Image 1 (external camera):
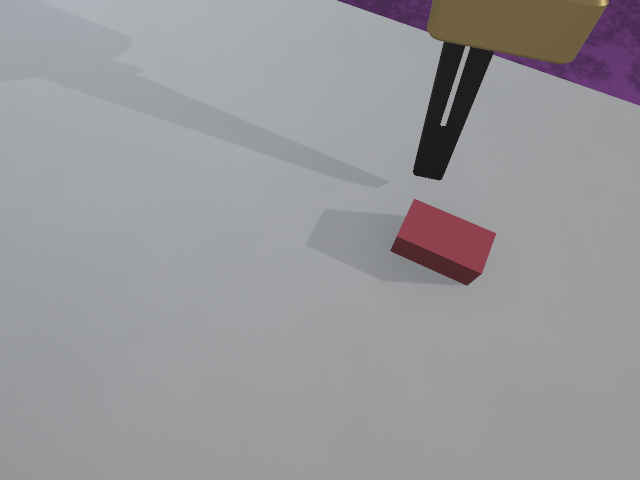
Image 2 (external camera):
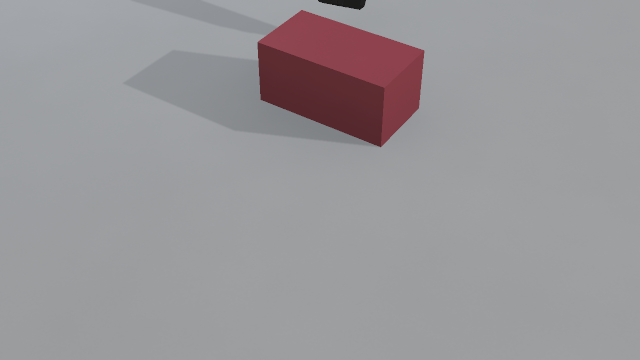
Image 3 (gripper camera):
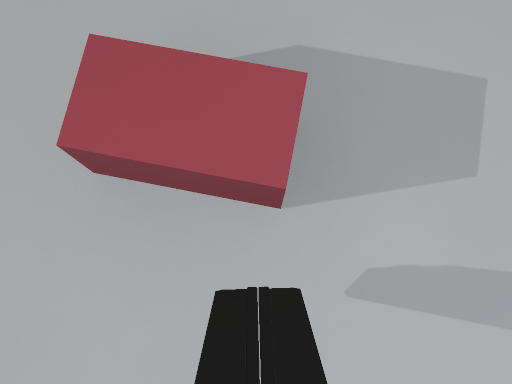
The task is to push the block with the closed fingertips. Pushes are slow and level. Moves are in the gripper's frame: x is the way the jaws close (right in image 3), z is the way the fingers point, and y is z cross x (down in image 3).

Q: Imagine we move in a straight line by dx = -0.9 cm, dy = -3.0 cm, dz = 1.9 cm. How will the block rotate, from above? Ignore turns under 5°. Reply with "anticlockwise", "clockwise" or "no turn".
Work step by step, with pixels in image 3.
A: The push goes from (258, 299) to (218, 151).
In image 3, it goes mostly up.
The center of mass is at (191, 127). Projected to the push's height, it's at (189, 122).
The push's line passes right of the center of mass.
Pushing up, right of the center of mass, turns it counterclockwise.
Answer: anticlockwise

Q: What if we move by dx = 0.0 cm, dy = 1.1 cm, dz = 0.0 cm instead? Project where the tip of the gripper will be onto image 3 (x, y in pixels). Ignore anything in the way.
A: (259, 340)
